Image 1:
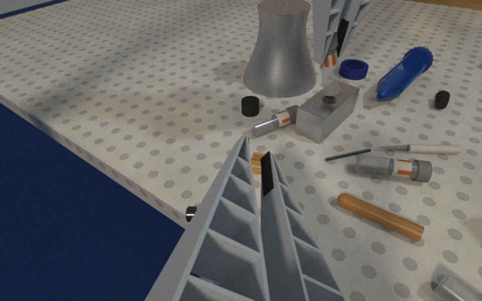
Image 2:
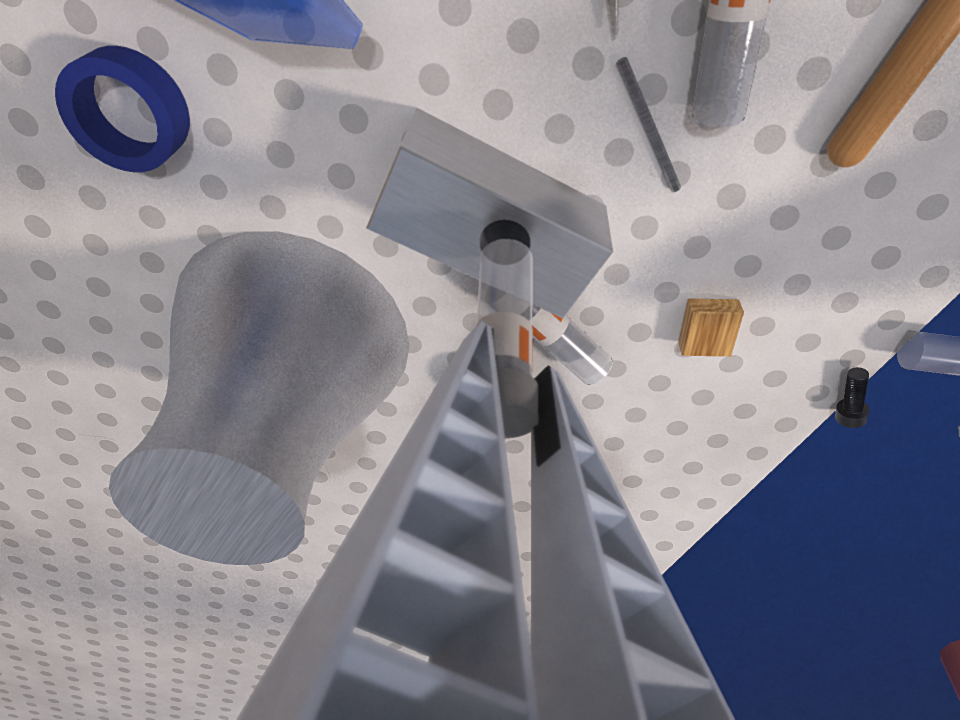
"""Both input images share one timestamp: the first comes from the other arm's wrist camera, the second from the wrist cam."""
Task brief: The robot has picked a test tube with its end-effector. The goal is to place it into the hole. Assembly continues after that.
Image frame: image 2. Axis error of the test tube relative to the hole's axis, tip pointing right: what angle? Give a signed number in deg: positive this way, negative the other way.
-2

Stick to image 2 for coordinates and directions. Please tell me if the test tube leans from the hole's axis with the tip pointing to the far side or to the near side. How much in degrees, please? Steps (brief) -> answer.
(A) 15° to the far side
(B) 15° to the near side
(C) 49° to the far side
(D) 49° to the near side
If it were straight, the test tube would be seen about 31° from end-on
It's seen about 46° from end-on
Its tail end leans 46 - 31 = 15° to the far side, so its tip points to the near side
=> B

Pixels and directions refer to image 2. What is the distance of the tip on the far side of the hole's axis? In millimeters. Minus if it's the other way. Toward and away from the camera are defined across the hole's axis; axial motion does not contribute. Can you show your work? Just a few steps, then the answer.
Image 2: tip at [506, 255], hole at [504, 242]
Image 1: tip at [331, 92], hole at [329, 99]
Let g be the gap along the axis, d the offset away from image 2's camera, and s the offset to the right in image 2
s ≈ 0.8 mm
In image 2 it looks 3.8 mm out along the axis: 0.5 g + 0.86 d = 3.8
In image 1 it looks 7.4 mm out along the axis: 0.85 g + 0.01 d - 0.52 s = 7.4
Solving: g = 9.2 mm, d = -0.9 mm
=> -0.9

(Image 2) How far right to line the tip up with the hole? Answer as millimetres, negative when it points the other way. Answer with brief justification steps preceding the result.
Tip at [506, 255], hole at [504, 242]
Gap along the axis ≈ 9.2 mm
Pushed straight in, it lands at [507, 240]
Its miss has a component of 2.6 px right
Scale that way ≈ 3.15 px/mm
Offset = 2.6 / 3.15 = 0.8 mm
=> -0.8

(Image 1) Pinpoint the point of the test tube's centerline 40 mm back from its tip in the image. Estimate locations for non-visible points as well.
[327, 54]

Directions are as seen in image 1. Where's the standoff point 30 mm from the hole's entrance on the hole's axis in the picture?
[334, 72]

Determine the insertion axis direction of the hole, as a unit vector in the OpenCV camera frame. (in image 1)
[0.03, 0.73, 0.68]

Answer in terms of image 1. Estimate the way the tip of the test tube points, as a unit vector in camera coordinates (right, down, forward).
[0.28, 0.73, 0.62]

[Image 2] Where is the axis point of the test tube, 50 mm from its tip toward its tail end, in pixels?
[501, 394]

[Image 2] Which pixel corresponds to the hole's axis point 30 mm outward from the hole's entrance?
[500, 297]

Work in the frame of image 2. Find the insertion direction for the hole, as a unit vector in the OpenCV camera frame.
[0.07, -0.66, 0.75]

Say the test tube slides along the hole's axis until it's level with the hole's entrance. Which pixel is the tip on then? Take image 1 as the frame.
[330, 100]
